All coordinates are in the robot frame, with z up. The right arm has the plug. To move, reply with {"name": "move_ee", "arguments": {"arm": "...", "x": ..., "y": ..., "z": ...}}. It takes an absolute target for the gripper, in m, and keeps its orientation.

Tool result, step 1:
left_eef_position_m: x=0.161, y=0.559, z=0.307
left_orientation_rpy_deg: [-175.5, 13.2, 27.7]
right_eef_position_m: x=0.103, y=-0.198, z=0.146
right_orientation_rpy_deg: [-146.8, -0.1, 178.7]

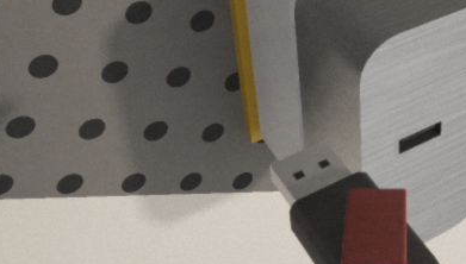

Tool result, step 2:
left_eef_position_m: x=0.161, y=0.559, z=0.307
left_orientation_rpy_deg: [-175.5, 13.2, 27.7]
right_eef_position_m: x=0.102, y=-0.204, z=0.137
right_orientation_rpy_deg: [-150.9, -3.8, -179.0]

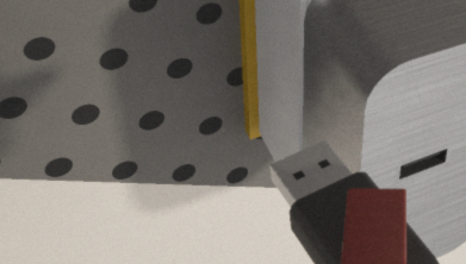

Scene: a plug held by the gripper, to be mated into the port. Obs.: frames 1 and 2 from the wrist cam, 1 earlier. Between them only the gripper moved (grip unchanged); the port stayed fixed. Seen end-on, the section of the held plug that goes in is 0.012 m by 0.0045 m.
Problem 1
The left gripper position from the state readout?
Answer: x=0.161, y=0.559, z=0.307
